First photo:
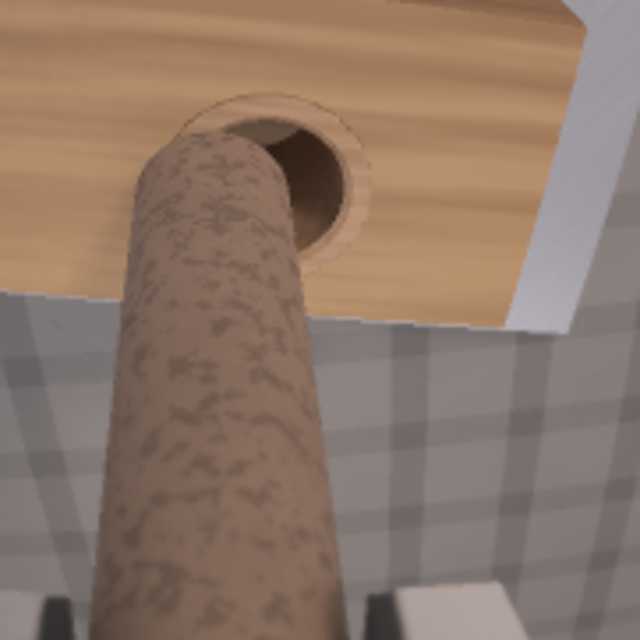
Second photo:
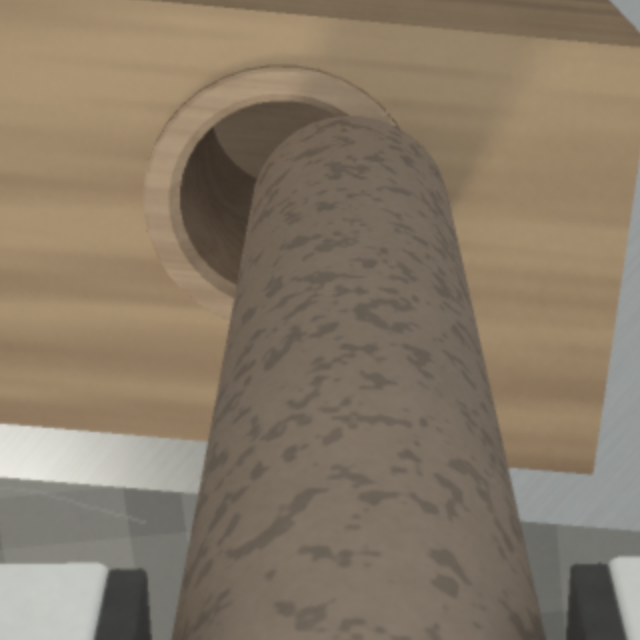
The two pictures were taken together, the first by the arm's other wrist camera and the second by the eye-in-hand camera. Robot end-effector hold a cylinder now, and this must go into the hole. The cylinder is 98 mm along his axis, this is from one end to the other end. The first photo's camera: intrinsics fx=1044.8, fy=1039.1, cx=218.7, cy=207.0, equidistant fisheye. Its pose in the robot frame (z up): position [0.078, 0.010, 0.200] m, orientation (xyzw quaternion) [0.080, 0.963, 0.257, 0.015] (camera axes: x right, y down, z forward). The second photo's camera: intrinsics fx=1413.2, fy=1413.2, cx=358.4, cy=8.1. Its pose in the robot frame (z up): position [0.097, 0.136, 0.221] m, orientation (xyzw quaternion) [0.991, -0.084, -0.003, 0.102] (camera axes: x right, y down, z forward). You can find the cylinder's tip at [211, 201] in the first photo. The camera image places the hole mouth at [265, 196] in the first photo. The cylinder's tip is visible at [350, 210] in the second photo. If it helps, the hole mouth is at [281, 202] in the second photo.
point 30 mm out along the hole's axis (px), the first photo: [277, 317]
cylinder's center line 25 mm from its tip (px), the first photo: [213, 301]
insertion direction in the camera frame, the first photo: [-0.01, -0.50, 0.87]
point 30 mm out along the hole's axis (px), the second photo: [268, 312]
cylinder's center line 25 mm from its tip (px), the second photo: [352, 301]
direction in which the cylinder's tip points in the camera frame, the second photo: [-0.01, -0.20, 0.98]
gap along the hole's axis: 1.9 mm
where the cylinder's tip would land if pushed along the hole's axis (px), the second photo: [350, 204]
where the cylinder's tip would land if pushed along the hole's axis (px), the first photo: [211, 194]
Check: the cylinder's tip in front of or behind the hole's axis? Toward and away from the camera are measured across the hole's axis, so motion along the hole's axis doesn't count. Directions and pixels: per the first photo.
in front
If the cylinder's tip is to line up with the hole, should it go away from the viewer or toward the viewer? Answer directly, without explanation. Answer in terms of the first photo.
away
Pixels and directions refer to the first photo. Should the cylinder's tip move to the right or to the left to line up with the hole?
right
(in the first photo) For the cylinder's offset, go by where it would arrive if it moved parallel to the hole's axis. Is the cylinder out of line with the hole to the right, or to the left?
left
